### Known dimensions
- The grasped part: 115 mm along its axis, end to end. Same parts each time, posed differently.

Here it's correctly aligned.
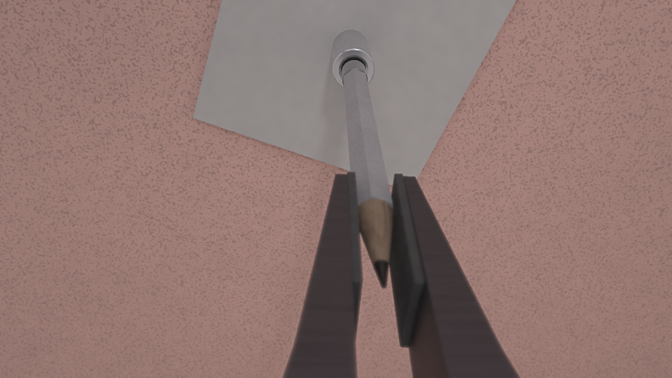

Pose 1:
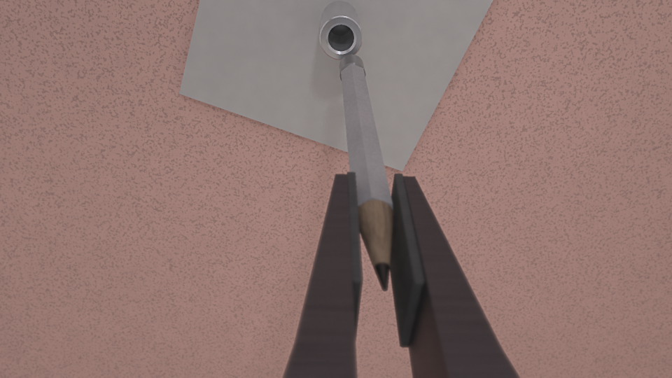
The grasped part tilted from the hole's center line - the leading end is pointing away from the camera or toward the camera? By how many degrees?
Toward, 1°
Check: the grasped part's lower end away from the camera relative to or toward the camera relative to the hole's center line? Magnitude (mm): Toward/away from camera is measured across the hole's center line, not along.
Away, 9.6 mm
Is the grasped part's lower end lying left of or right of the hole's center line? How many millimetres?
Right, 2.7 mm
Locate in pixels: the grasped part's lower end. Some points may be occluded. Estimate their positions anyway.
[351, 65]
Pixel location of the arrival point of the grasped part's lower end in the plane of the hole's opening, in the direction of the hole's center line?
[351, 63]
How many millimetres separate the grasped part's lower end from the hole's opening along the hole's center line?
Hard to tell from nearly end-on: about 0 to 6 mm. A side view would settle it.
